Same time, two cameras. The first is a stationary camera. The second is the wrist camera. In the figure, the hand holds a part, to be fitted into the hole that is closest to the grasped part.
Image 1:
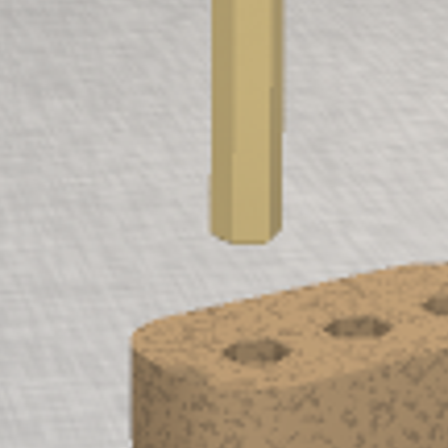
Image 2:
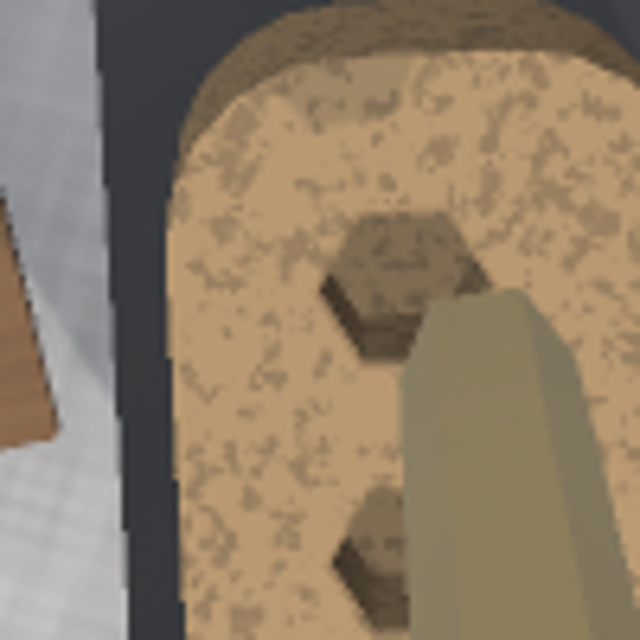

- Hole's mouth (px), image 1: [255, 350]
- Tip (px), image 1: [246, 235]
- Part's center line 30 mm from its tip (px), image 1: [248, 27]
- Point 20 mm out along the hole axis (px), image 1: [255, 214]
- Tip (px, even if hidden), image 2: [486, 365]
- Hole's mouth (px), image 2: [405, 288]
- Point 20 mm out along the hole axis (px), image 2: [418, 372]
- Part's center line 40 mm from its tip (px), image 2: [519, 592]
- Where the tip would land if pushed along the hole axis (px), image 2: [471, 301]
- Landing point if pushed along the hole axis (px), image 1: [246, 340]

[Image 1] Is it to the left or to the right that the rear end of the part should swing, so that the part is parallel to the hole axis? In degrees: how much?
Left, 0.7°

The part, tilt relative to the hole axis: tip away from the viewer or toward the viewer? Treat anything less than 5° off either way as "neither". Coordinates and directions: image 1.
neither

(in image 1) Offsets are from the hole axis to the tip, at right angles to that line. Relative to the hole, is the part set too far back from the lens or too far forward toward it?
Too far back from the lens, 3.8 mm.

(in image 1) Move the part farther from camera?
No

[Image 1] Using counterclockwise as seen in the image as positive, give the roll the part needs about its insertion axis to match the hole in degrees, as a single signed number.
-6.3
